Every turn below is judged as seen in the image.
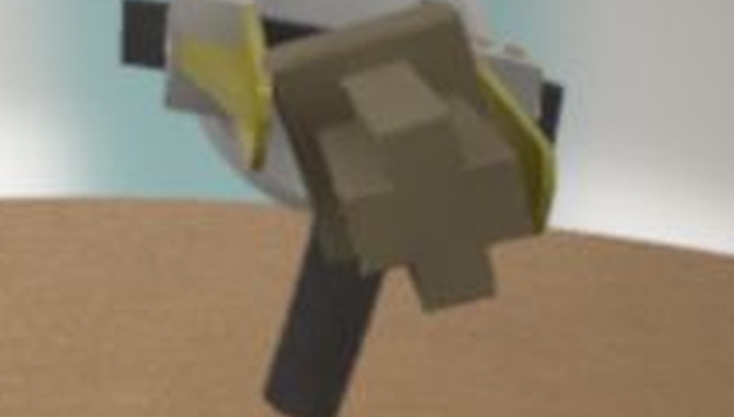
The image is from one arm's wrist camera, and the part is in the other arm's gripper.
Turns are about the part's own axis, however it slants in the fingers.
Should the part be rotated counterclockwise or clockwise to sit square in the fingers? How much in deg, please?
Clockwise, 27 degrees
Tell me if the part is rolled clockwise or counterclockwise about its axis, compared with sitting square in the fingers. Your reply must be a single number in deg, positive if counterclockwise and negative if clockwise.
27
